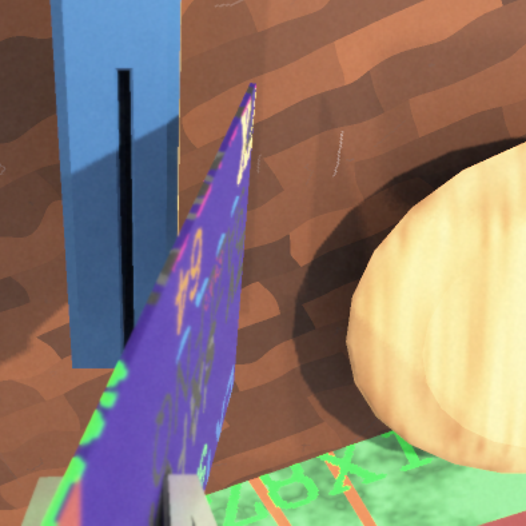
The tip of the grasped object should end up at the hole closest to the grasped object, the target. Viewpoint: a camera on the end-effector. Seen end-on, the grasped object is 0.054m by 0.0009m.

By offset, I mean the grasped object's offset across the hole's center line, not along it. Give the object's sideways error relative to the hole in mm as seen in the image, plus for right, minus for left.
+18 mm

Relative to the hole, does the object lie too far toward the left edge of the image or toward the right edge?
It lies too far toward the right edge.

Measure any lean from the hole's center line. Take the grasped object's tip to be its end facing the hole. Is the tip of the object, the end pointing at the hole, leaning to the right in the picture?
Yes

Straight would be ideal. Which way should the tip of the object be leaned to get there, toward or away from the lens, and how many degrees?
Toward the lens, 7.4°

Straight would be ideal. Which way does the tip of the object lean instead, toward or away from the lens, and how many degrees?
Away from the lens, 7.4°

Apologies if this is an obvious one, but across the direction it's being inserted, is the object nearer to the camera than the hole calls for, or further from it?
further

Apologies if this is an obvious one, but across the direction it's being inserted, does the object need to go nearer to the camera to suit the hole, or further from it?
nearer

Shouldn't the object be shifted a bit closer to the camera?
Yes
